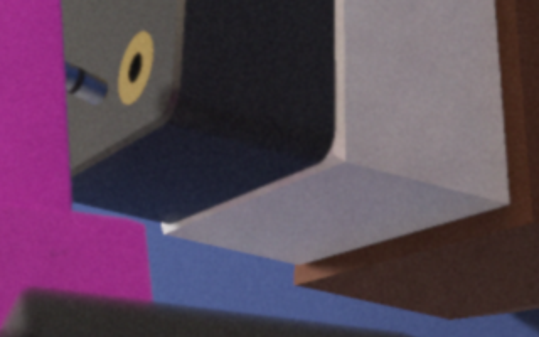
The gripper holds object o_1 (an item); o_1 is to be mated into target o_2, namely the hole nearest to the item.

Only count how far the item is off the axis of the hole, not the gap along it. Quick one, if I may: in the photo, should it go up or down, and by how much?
Up, 4 mm
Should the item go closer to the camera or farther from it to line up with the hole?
Farther
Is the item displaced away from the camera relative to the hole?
No
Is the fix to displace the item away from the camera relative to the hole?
Yes
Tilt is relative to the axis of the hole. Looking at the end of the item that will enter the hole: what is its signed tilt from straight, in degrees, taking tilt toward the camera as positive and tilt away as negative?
-9°
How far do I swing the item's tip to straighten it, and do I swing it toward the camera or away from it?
9°, toward the camera
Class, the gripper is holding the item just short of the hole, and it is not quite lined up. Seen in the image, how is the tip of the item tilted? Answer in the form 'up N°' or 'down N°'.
down 10°
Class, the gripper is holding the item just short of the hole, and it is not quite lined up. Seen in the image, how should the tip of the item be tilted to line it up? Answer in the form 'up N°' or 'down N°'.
up 10°
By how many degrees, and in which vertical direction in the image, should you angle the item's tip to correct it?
10° up
